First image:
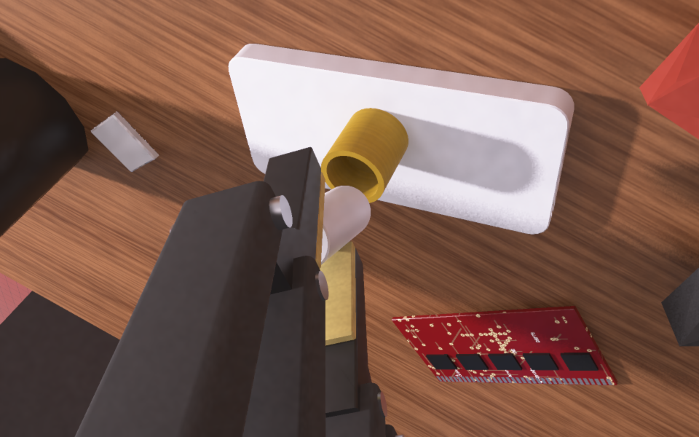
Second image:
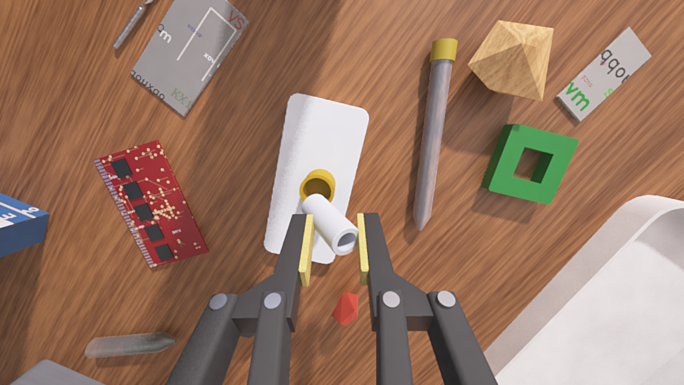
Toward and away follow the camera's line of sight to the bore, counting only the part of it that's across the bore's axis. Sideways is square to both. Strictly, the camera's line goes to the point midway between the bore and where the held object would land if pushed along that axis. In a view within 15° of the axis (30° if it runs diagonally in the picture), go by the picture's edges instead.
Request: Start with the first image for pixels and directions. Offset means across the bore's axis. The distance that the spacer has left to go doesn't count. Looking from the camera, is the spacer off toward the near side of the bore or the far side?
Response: Near side

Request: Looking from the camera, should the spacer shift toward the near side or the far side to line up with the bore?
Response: Far side

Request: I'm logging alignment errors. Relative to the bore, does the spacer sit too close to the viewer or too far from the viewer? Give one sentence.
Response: It sits too close to the viewer.

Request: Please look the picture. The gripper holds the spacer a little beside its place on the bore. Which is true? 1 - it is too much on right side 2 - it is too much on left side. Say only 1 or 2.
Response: 1

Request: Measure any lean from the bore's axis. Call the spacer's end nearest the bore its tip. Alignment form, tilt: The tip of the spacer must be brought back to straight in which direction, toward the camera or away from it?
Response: The tip must be brought back 31° toward the camera.

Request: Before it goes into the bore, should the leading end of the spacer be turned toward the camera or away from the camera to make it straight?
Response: toward
